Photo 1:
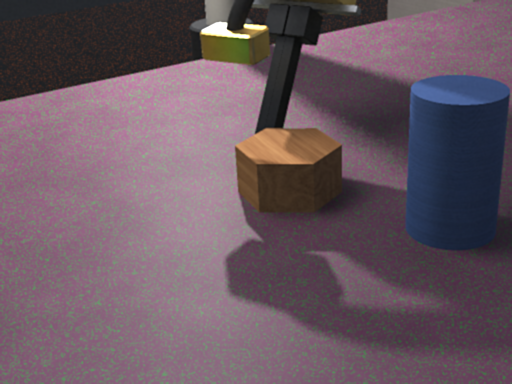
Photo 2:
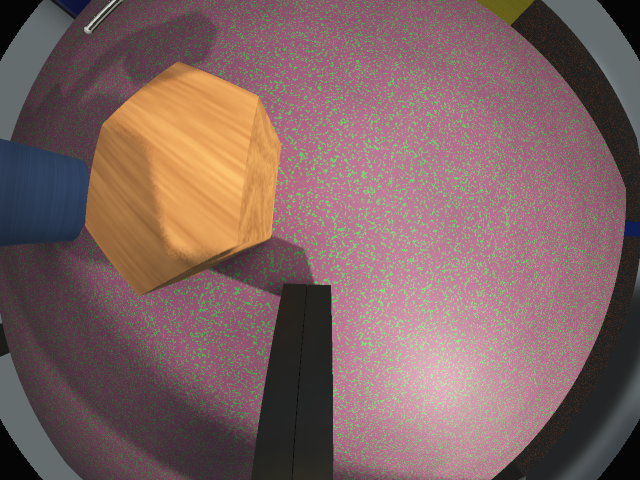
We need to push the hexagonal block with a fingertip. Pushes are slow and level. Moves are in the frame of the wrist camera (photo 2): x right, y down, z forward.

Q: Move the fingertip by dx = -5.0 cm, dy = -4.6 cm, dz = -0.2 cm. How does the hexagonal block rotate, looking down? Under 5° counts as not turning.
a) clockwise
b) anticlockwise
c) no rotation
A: c

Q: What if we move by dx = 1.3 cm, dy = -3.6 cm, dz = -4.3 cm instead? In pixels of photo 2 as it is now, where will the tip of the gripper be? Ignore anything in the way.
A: [361, 172]
